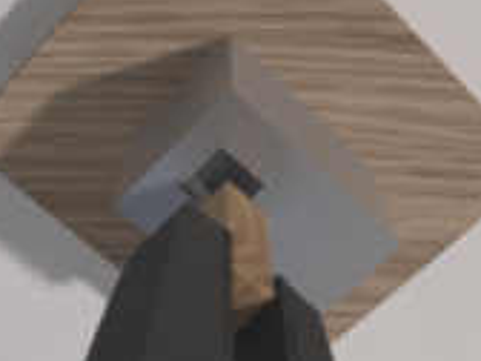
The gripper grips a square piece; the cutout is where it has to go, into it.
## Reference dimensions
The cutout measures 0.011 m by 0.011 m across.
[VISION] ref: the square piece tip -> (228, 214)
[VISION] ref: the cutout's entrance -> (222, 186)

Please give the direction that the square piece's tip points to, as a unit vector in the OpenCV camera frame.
[0.00, -0.49, 0.87]

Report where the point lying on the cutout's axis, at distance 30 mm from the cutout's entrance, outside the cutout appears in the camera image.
(221, 267)

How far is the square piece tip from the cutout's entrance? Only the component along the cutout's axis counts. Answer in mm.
6.3 mm

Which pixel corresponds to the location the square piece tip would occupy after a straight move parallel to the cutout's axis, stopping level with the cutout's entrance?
(228, 200)

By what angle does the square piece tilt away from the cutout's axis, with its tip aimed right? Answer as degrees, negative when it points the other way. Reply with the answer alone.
0

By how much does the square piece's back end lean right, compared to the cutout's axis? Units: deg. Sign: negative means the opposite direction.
0

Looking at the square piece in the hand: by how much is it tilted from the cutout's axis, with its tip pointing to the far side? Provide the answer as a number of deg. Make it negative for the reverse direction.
0

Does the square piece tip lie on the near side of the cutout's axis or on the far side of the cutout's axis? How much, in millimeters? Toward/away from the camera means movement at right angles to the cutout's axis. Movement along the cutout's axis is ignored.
far side, 2.7 mm

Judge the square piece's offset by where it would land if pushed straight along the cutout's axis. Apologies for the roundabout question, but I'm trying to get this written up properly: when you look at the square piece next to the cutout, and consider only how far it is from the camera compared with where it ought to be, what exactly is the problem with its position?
It's too far from the camera

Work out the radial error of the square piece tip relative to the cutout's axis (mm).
2.9 mm
